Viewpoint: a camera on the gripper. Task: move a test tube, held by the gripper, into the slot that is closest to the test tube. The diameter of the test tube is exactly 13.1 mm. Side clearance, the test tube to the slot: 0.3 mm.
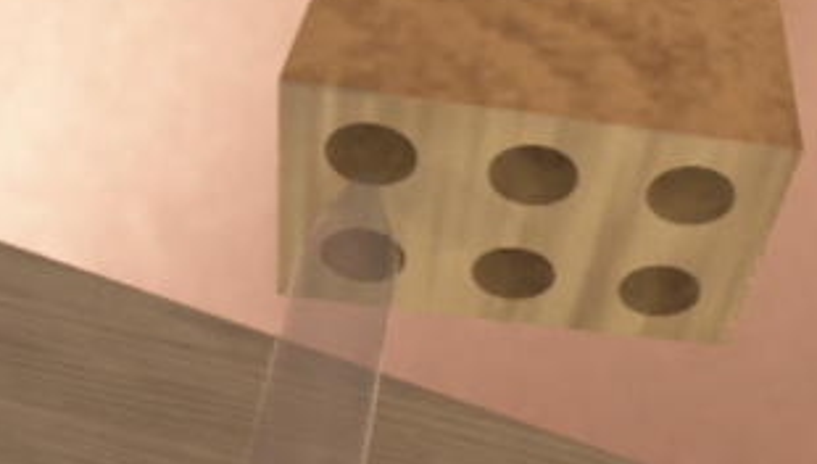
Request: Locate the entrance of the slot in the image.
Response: (371, 155)
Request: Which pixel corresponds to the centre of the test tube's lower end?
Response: (364, 179)
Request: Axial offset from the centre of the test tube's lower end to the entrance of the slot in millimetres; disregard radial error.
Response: 4.4 mm
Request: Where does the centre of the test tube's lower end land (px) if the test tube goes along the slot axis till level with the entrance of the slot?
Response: (371, 154)
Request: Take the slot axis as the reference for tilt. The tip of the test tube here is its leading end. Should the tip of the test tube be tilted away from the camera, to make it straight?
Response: Yes
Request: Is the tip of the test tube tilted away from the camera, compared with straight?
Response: No
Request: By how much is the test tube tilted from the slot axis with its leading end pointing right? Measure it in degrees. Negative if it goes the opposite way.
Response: -3
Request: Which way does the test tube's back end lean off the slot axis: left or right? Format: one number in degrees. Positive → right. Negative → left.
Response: +3
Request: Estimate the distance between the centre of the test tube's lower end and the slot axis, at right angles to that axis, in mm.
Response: 0.1 mm
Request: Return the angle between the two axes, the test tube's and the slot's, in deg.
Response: 4°
